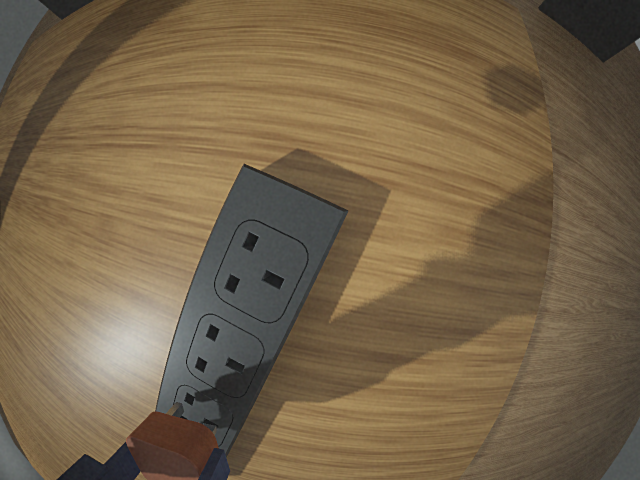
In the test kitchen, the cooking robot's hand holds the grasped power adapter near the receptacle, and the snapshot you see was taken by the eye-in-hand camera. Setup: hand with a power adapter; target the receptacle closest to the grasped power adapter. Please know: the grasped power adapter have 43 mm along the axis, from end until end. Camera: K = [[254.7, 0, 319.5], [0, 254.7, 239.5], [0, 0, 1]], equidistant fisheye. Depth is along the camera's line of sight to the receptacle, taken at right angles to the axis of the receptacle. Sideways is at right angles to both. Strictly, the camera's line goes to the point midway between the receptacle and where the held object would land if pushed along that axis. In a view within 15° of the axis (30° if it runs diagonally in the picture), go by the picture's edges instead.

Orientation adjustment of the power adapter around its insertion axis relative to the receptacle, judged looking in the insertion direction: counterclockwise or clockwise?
clockwise
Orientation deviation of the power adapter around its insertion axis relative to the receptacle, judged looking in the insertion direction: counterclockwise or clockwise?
counterclockwise
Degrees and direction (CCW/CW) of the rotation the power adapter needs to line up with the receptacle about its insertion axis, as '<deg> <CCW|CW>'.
25.5 CW
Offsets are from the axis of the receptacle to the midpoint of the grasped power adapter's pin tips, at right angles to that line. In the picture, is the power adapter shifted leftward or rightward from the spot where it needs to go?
It's shifted rightward.
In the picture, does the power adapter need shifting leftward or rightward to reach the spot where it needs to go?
It needs shifting leftward.
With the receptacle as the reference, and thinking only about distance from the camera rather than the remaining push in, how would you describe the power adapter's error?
Closer to the camera than the target
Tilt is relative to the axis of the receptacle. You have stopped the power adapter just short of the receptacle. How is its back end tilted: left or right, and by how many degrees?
Right, 1.5°
